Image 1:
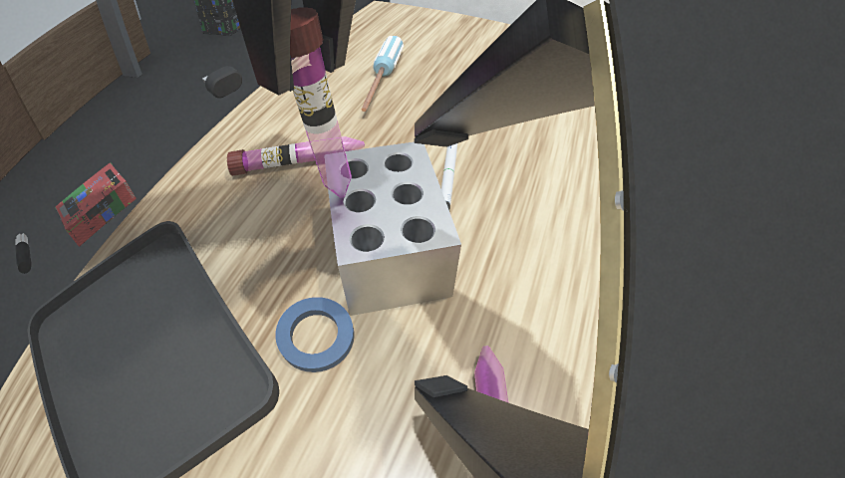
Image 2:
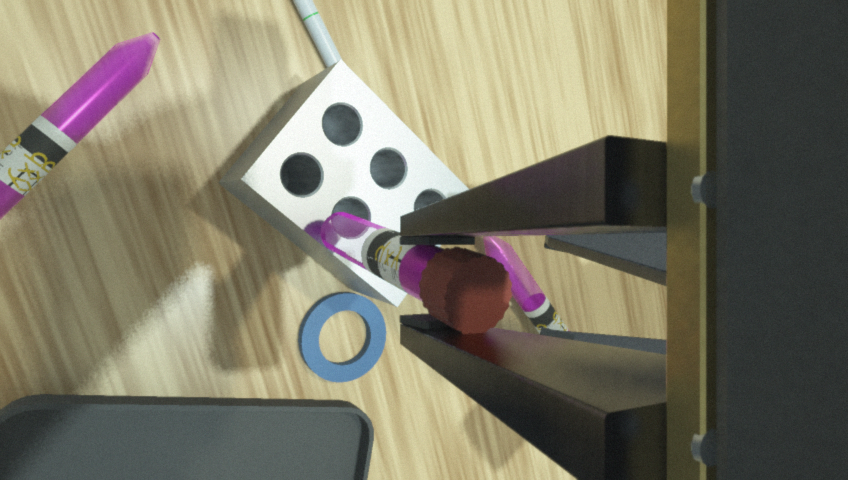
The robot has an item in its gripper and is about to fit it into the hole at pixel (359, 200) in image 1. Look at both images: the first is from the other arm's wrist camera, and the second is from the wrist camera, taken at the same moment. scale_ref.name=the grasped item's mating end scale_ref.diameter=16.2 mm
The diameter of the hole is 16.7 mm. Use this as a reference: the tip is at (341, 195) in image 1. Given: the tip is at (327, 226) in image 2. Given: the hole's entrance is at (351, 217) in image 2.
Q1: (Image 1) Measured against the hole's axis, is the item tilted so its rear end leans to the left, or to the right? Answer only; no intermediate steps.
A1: Left
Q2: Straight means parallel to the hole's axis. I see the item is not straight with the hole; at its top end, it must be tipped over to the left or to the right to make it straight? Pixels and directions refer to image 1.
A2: It must be tipped to the right.
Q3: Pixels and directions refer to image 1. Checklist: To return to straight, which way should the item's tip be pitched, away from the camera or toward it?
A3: The tip should be pitched 4° toward the camera.
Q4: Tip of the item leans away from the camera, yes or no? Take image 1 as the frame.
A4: Yes
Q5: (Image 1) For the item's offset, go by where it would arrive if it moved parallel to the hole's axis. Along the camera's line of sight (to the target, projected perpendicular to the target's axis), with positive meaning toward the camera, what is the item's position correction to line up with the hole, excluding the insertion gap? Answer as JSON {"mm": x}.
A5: {"mm": 5.8}
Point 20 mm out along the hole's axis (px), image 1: (356, 174)
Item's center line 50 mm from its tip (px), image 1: (323, 131)
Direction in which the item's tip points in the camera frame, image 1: [0.04, 0.55, 0.84]
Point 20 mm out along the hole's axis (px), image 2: (370, 219)
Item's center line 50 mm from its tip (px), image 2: (376, 248)
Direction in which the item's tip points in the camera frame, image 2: [-0.46, -0.18, 0.87]
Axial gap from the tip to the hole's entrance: 0.4 mm
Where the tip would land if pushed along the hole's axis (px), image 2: (327, 226)
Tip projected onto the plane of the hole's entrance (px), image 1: (342, 195)
